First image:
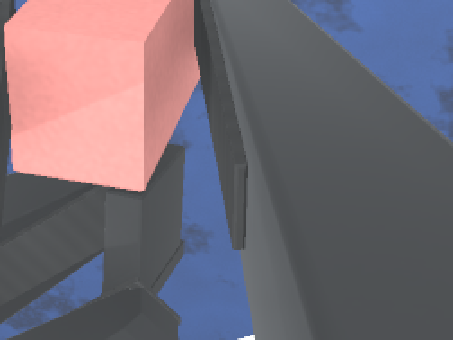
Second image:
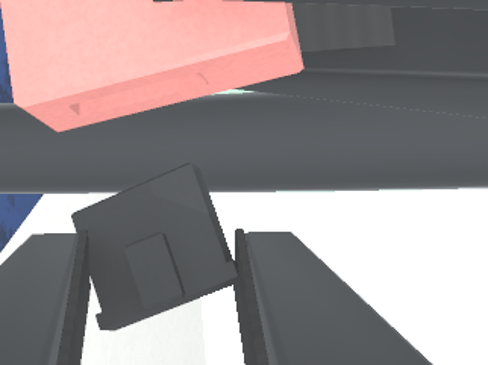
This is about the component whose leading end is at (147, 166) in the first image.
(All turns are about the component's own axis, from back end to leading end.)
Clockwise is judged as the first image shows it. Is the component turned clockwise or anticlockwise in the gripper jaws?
clockwise
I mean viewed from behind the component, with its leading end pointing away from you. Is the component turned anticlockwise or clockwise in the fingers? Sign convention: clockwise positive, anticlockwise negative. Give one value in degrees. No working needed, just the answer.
-20
